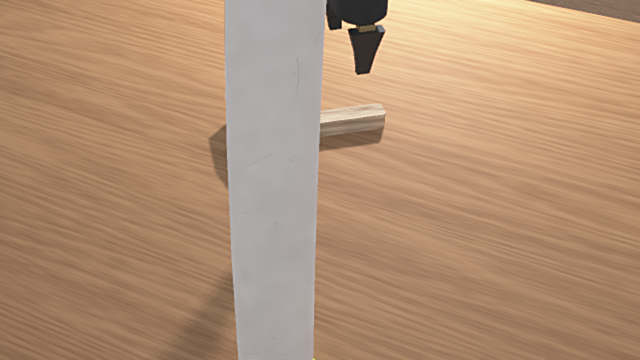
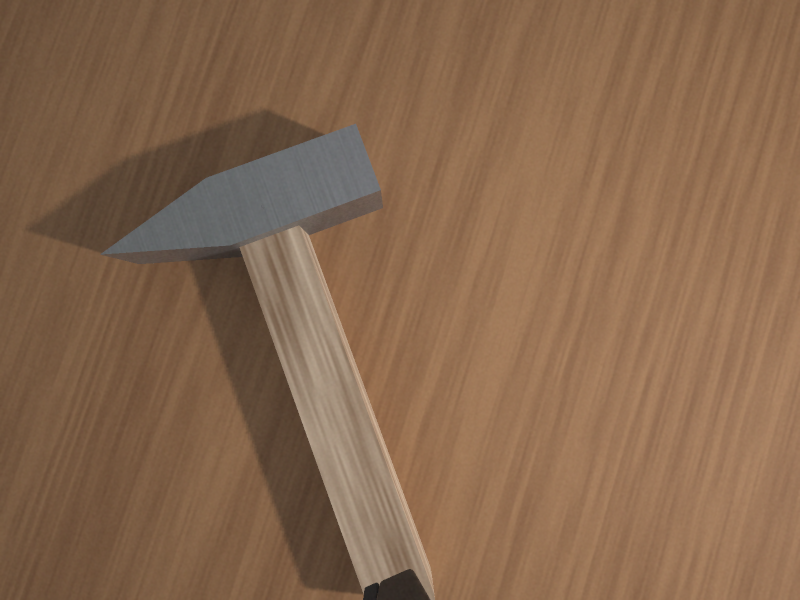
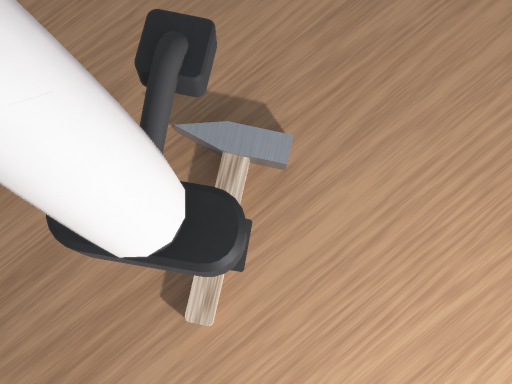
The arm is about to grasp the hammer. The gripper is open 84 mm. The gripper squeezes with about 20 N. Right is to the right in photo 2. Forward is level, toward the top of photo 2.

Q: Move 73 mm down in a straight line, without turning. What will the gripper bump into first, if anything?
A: Nothing
